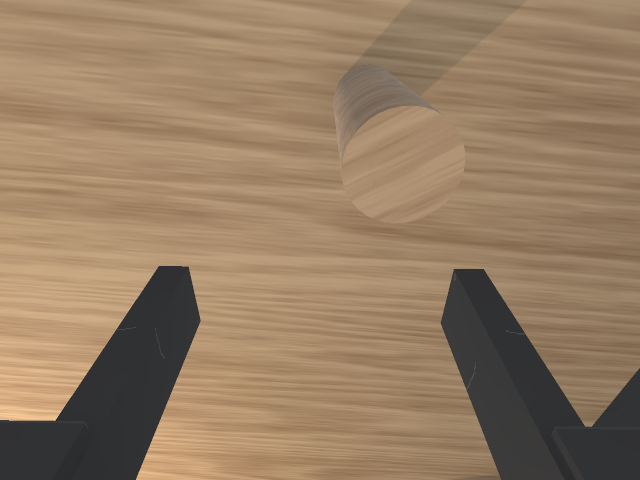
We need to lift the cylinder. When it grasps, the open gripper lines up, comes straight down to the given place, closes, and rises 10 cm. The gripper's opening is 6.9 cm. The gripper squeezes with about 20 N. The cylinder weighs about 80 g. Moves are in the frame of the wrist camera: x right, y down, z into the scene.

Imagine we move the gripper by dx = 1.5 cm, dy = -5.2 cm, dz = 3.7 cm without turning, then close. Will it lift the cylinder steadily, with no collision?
Yes

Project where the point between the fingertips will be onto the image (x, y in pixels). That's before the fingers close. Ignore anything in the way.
(358, 140)

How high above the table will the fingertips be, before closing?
8.5 cm

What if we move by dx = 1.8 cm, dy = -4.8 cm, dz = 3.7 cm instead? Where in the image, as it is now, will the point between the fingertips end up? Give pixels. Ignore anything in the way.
(369, 150)

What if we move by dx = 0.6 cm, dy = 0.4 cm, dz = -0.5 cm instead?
(343, 308)
